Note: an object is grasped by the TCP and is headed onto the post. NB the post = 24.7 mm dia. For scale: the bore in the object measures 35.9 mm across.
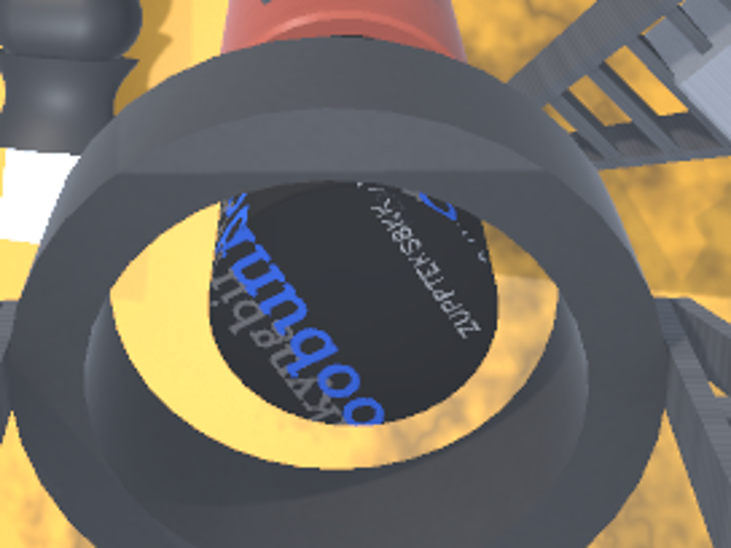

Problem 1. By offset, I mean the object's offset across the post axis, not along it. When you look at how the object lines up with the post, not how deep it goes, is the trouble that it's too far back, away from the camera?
No
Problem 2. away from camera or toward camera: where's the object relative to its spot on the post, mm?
toward camera, 5 mm
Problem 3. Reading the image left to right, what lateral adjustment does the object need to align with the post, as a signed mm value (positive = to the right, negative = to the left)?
+2 mm
